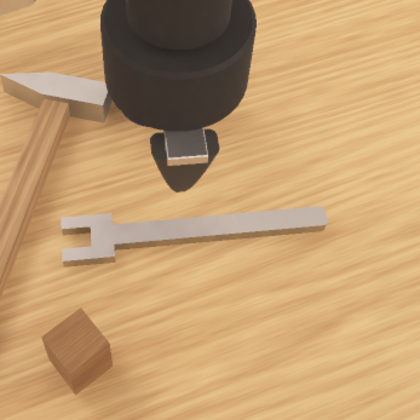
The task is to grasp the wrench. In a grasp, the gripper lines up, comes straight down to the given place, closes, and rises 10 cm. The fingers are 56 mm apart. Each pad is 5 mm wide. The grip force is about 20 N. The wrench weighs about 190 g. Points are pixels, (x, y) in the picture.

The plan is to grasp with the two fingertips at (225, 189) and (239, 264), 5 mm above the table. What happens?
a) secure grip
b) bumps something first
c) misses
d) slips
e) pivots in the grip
a
